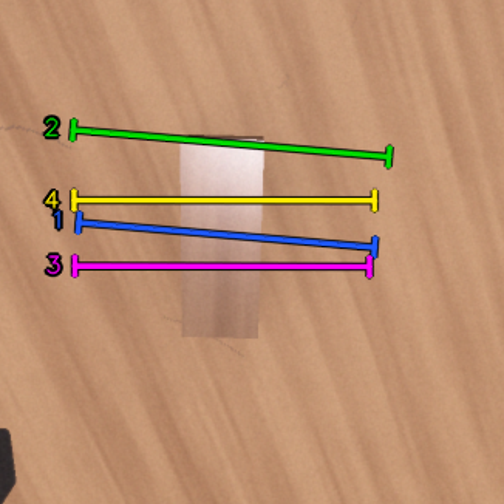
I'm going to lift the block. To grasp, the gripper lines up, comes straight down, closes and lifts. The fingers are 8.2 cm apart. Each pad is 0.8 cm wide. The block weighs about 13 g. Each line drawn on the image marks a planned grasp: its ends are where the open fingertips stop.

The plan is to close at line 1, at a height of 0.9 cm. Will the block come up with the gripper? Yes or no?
Yes
